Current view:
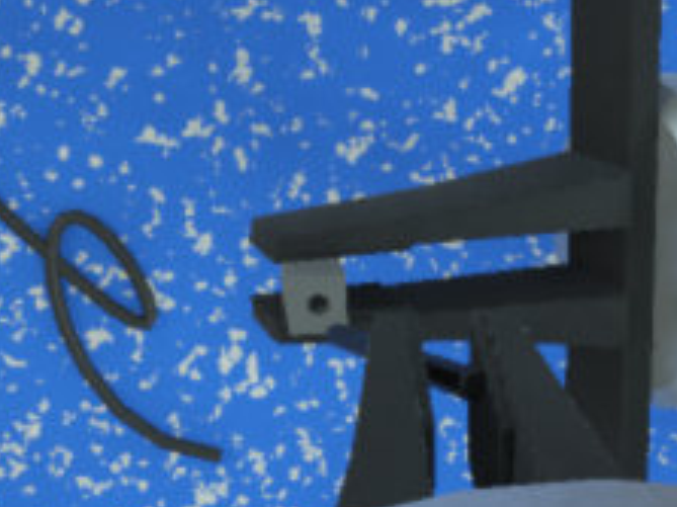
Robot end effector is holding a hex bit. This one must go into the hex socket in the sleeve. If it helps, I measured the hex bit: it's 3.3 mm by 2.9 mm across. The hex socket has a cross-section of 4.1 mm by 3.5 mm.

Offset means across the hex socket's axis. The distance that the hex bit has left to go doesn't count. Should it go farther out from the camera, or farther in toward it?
Farther out from the camera, 4.4 mm.

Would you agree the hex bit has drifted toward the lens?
Yes

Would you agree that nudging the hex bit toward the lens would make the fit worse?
Yes

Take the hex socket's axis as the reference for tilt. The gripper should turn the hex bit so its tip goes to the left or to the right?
So the tip goes to the right.

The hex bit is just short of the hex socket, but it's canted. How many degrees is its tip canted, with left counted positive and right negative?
+9.7°

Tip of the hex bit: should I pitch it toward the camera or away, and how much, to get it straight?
Toward, 11.3°
